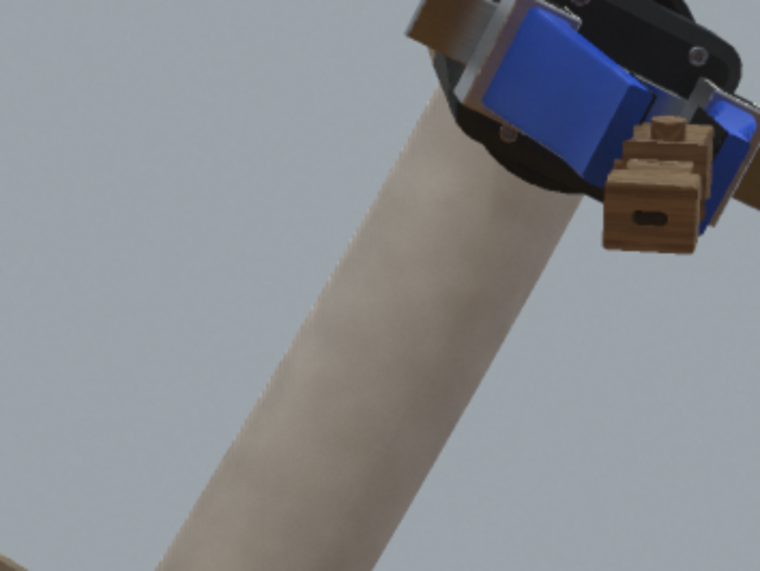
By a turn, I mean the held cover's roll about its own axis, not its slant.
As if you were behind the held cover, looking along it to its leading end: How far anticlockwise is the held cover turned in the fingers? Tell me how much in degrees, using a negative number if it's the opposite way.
-27

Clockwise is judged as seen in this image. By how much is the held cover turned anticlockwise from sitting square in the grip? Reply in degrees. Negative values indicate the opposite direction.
27

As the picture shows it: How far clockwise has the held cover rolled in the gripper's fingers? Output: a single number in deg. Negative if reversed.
-27

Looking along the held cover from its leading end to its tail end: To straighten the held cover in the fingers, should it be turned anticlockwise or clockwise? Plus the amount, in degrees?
27° clockwise
